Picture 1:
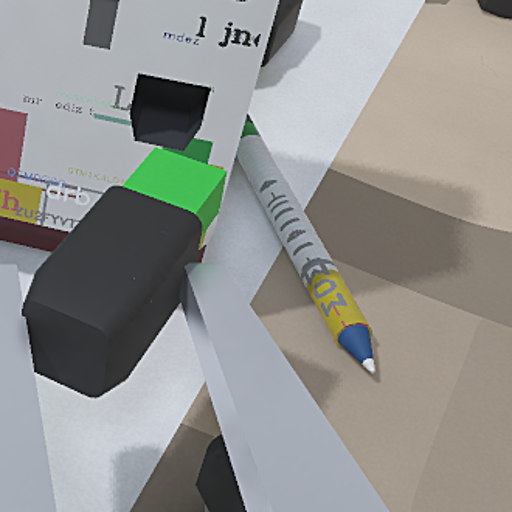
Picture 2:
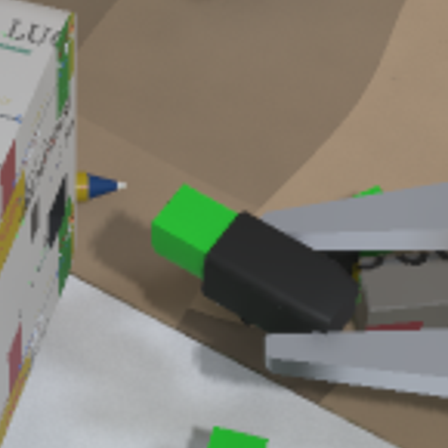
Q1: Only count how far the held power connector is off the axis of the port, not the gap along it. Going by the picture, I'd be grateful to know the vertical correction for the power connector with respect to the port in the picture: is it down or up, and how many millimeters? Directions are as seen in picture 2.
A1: Down, 4.5 mm
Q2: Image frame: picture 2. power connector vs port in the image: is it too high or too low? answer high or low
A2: high
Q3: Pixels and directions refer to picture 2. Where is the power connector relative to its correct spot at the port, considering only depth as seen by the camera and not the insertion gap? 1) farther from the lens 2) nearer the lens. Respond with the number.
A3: 1
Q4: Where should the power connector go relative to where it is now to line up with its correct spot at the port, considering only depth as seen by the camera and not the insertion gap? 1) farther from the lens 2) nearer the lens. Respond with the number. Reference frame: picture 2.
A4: 2
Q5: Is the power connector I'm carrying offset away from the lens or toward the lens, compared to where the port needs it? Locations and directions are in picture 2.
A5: It's offset away from the lens.
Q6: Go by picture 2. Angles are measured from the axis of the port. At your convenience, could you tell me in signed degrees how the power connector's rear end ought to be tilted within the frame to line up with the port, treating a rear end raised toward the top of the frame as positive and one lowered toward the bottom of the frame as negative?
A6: +15°
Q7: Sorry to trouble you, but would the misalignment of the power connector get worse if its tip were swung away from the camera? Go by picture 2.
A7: Yes
